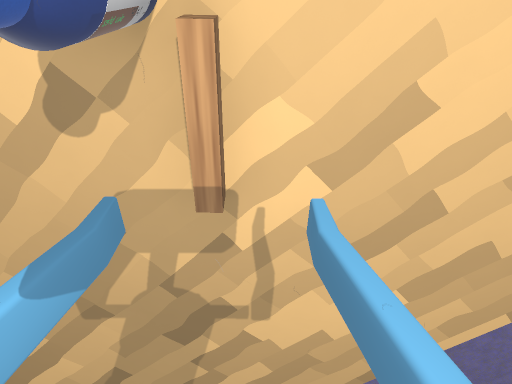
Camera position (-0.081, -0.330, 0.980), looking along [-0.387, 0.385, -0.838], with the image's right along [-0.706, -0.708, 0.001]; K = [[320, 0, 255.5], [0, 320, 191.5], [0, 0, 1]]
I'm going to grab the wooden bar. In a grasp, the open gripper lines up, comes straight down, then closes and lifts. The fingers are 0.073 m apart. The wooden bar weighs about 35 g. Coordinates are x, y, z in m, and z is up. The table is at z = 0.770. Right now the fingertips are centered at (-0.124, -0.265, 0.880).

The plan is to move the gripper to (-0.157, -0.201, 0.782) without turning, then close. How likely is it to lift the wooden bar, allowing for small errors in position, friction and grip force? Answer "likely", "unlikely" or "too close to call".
too close to call

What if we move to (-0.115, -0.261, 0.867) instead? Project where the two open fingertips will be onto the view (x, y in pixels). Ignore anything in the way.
(108, 190) and (283, 191)

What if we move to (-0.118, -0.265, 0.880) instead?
(108, 207) and (298, 208)

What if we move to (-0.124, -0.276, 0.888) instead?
(131, 211) and (336, 213)

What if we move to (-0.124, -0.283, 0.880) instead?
(147, 188) and (344, 190)

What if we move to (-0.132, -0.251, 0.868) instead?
(129, 227) and (291, 229)

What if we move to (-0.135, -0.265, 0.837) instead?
(170, 177) and (311, 178)
